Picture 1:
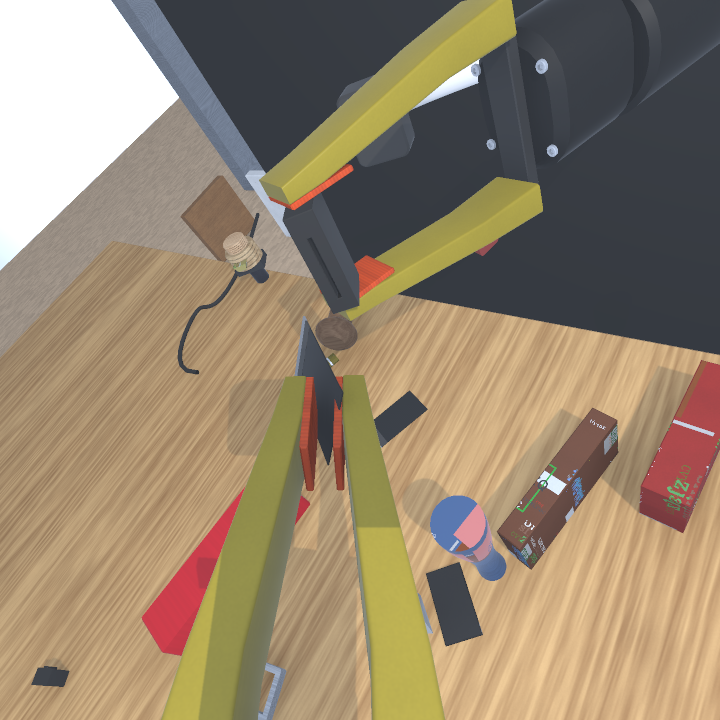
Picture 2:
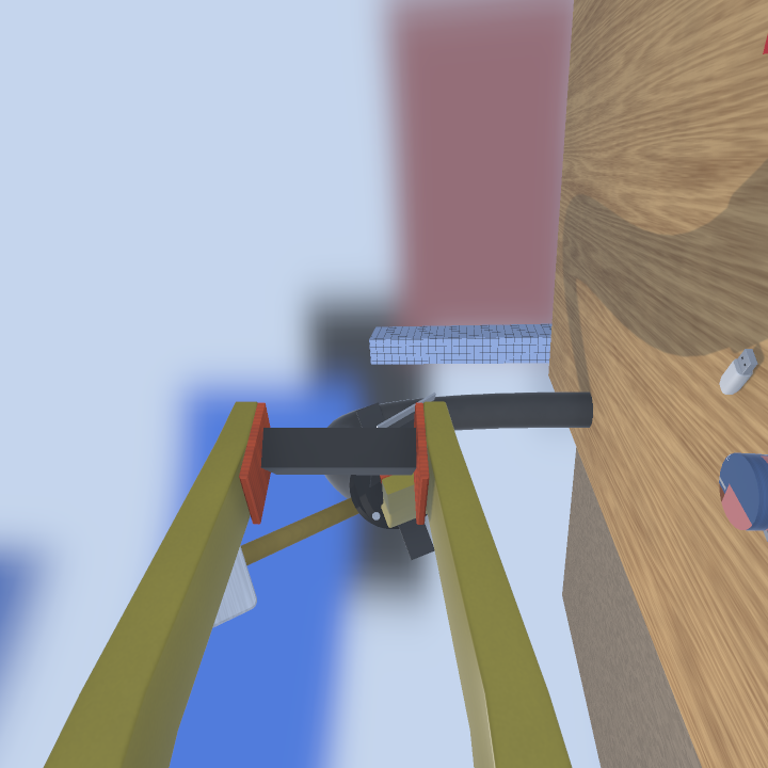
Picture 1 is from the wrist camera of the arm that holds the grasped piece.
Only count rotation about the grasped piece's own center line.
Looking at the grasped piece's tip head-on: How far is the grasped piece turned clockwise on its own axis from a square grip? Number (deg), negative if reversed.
-12
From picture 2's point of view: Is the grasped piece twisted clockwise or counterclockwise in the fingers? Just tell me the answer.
counterclockwise
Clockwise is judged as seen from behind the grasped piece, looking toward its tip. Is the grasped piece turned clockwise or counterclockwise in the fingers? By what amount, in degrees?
12 degrees clockwise
